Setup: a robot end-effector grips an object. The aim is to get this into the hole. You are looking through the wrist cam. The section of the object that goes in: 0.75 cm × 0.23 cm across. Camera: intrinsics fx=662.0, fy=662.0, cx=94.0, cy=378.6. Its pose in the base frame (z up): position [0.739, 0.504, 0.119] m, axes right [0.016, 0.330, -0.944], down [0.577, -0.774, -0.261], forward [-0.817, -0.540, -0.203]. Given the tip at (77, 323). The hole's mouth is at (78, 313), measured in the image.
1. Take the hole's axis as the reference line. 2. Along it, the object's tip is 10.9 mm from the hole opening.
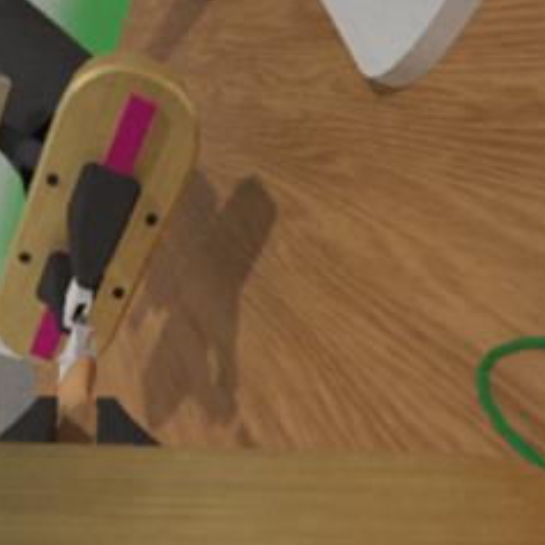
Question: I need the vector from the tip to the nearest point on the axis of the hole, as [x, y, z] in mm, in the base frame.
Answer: [0.1, -0.5, -0.1]

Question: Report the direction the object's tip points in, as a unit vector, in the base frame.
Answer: [-0.98, -0.18, -0.07]

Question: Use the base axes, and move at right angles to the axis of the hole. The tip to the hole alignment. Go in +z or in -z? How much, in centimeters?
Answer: 0.01 cm -z

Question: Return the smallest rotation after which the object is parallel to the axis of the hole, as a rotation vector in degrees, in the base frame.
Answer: [0, 0, 0]

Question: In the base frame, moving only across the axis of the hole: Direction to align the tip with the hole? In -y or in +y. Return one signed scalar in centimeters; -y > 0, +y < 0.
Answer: 0.05
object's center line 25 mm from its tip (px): (77, 355)
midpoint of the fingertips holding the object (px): (77, 406)
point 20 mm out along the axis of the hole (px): (77, 336)
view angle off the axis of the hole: 18 degrees
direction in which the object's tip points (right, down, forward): [-0.01, -0.41, 0.91]
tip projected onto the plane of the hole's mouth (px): (78, 311)
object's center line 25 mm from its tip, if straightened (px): (76, 355)
